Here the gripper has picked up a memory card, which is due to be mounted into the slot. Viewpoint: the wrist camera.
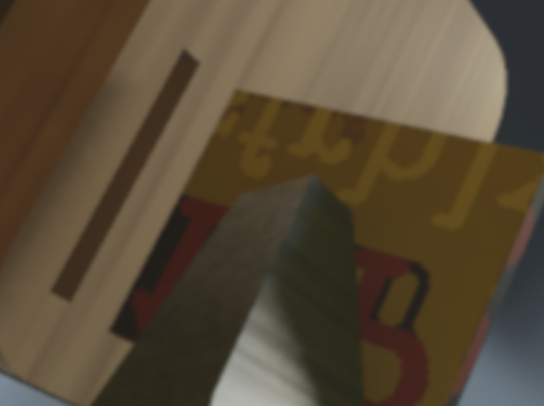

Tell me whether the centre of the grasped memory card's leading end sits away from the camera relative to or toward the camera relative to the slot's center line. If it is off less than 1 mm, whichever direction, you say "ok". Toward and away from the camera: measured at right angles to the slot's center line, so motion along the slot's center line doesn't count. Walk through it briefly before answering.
Leading end at (179, 210), slot at (128, 172)
Gap along the axis ≈ 4.6 mm
Pushed straight in, it lands at (143, 200)
Its miss has a component of 22.5 px away from the camera
Scale that way ≈ 8.35 px/mm
Offset = 22.5 / 8.35 = 2.7 mm
=> Away
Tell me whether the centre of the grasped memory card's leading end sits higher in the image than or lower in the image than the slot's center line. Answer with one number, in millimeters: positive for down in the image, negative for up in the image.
2.0
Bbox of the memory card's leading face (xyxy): [106, 88, 246, 339]
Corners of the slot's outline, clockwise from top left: (183, 47), (200, 63), (70, 303), (49, 291)
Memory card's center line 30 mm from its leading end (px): (470, 298)
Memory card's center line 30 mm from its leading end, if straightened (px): (468, 297)
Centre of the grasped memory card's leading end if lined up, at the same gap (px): (164, 182)
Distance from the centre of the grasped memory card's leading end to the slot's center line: 3.4 mm
